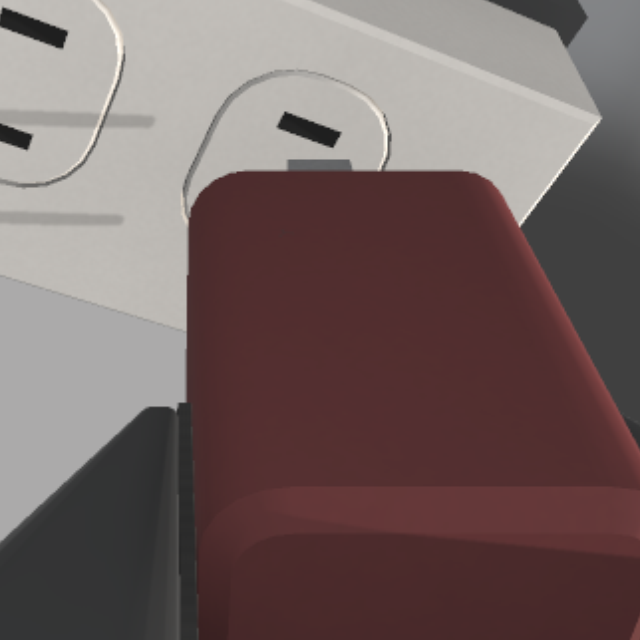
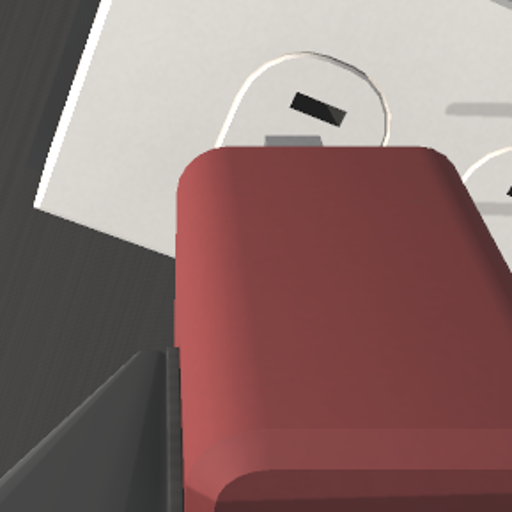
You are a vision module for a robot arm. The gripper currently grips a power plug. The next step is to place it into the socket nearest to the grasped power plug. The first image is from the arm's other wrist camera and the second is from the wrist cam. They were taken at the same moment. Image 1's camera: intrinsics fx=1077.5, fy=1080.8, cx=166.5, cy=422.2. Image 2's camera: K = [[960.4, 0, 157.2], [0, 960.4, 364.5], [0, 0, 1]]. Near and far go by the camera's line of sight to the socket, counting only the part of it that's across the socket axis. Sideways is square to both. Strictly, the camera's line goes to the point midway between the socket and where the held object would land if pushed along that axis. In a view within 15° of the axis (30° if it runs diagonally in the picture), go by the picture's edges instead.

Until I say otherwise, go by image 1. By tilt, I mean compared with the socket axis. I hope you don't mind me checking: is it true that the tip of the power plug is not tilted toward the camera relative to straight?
Yes

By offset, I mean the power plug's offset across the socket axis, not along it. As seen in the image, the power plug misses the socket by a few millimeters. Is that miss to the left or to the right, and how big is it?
To the right, 2.4 mm

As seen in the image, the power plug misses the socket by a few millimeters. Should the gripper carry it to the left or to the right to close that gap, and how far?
To the left, 2.4 mm

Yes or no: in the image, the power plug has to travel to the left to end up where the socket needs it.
Yes

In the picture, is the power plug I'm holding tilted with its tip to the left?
Yes

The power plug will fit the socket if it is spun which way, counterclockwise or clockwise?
clockwise
